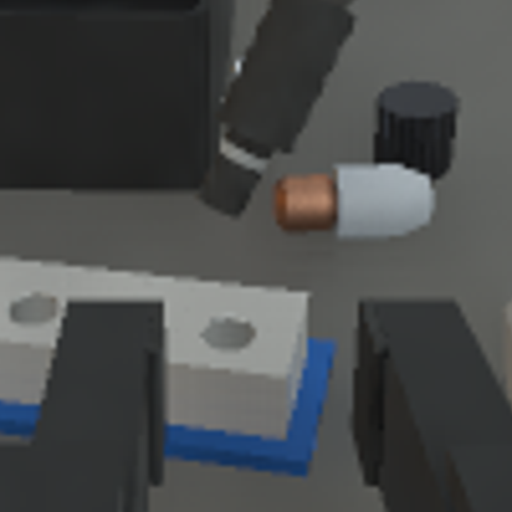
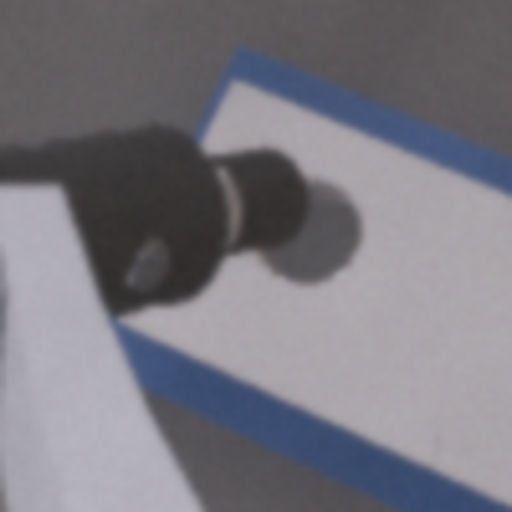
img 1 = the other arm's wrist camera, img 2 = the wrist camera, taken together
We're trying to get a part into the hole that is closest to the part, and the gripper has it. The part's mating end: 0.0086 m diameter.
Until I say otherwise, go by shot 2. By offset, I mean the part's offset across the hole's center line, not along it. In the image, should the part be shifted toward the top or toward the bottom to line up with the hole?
Toward the top
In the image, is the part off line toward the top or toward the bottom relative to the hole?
Toward the bottom
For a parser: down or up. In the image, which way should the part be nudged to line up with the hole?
up
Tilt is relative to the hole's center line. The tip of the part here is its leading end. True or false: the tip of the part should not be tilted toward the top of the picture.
True
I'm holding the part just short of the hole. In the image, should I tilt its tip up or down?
Down
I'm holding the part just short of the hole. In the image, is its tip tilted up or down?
Up
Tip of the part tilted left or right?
Right
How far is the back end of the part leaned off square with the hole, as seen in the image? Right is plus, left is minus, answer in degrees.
-31°
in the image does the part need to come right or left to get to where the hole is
left
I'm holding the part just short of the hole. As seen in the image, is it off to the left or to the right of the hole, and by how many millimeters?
To the right, 1 mm
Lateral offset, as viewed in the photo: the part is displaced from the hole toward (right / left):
Right
